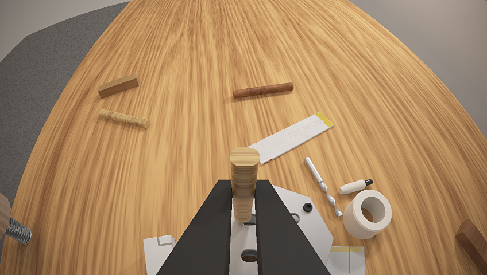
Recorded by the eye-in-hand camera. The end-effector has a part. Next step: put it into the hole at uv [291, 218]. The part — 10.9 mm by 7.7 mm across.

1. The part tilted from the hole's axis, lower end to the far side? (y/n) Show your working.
If it were straight, the part would be seen about 20° from end-on
It's seen about 16° from end-on
Its rear end leans 20 - 16 = 4° to the near side, so its lower end points to the far side
Answer: yes
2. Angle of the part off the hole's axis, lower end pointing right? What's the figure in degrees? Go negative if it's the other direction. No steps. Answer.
-2
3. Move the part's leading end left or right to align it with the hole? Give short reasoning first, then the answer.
Lower end at (242, 216), hole at (291, 218)
Gap along the axis ≈ 4.1 mm
Pushed straight in, it lands at (242, 218)
Its miss has a component of 47.3 px left
Scale that way ≈ 1.49 px/mm
Offset = 47.3 / 1.49 = 31.7 mm
Answer: right
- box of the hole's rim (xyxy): [283, 213, 299, 224]
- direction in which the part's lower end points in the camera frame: [-0.01, 0.58, 0.81]
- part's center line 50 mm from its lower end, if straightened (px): (242, 180)
